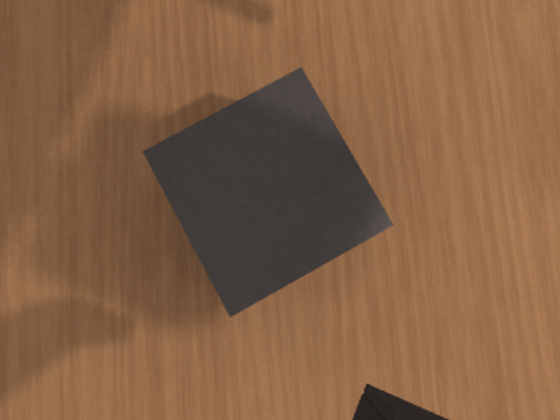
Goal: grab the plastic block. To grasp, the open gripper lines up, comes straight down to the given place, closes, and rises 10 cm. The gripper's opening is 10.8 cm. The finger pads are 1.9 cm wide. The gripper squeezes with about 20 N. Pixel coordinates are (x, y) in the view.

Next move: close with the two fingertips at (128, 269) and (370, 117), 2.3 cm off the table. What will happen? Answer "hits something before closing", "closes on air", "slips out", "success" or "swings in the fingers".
success
